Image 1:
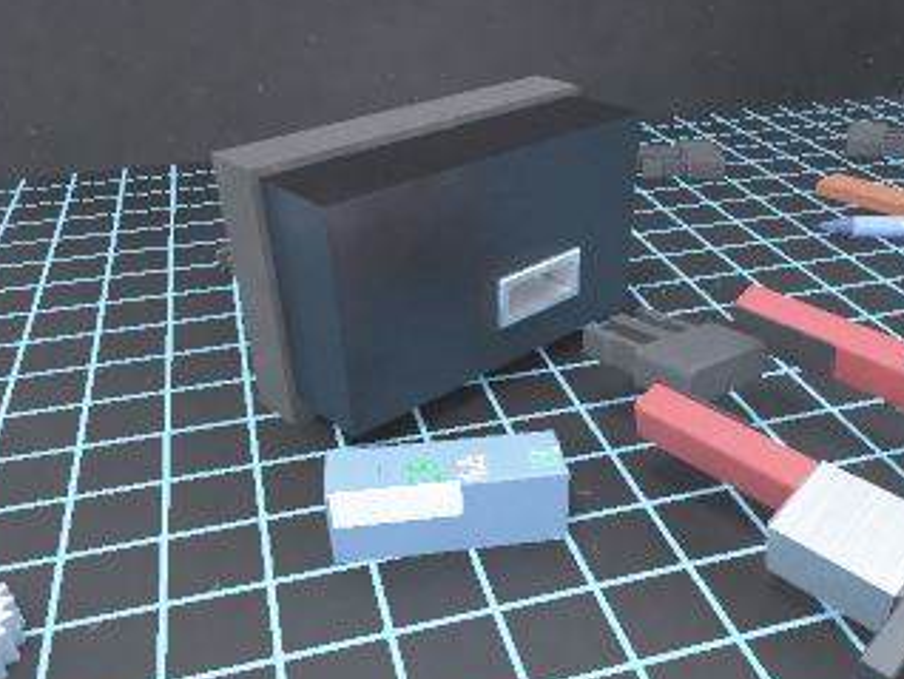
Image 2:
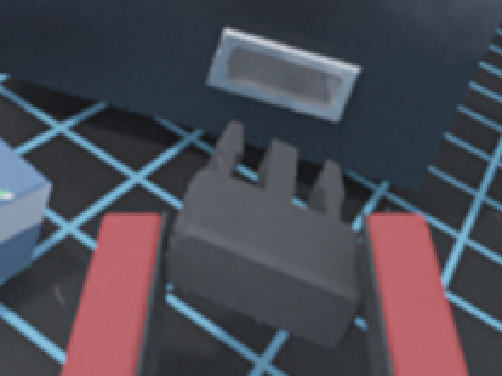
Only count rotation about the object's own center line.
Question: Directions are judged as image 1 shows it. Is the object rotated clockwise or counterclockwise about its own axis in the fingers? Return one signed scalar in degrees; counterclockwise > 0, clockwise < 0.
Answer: -22
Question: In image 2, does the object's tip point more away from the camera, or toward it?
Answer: away
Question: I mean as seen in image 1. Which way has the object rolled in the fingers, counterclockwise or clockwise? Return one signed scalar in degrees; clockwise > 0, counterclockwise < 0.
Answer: 22
